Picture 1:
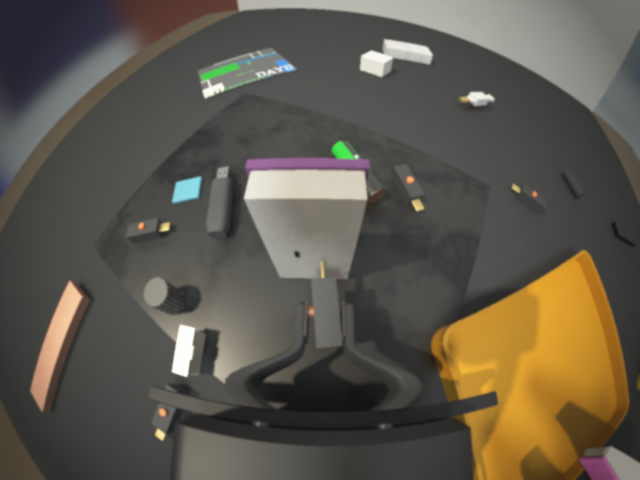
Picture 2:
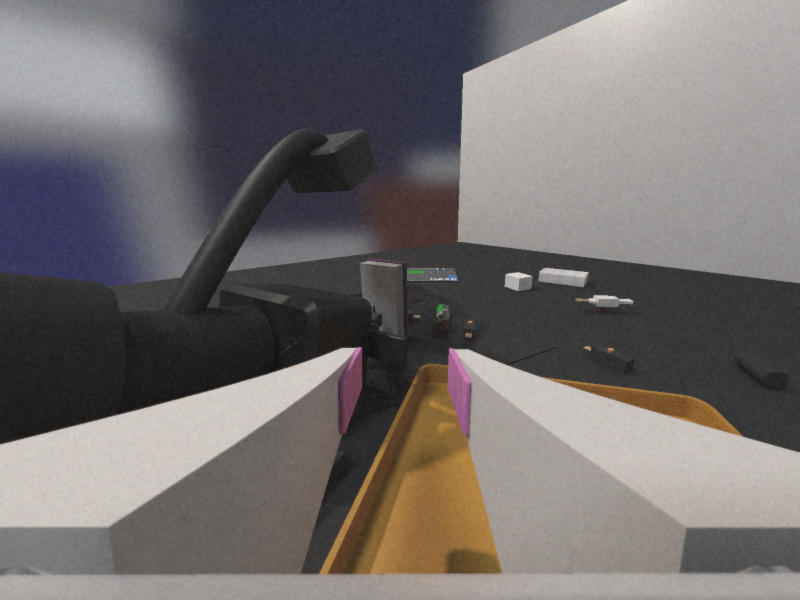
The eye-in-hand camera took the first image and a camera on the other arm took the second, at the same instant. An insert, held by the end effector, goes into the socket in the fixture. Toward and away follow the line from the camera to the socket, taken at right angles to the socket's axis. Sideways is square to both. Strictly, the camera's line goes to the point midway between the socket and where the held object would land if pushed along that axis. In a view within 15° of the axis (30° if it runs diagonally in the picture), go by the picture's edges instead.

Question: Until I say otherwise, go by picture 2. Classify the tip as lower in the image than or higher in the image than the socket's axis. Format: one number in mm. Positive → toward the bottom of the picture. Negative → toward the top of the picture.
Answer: 7.1
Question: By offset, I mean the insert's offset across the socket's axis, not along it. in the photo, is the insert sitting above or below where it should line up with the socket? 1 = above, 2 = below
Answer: 2
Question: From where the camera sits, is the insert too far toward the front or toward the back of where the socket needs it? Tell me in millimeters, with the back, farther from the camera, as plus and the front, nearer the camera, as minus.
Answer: -8.5 mm
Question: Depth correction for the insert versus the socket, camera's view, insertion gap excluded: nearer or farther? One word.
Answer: farther
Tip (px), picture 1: (321, 263)
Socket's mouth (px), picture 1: (297, 254)
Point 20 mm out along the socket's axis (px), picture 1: (294, 298)
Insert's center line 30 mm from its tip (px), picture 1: (328, 332)
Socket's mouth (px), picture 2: (374, 309)
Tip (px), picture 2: (381, 314)
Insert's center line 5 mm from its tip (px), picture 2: (378, 316)
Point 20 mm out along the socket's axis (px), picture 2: (359, 316)
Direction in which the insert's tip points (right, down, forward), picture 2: [0.43, -0.38, 0.82]
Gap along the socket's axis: 3.3 mm
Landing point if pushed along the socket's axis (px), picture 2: (383, 313)
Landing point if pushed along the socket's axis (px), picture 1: (322, 256)
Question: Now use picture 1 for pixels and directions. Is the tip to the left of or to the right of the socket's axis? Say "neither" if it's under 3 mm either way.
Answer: Right
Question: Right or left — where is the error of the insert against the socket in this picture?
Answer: Right
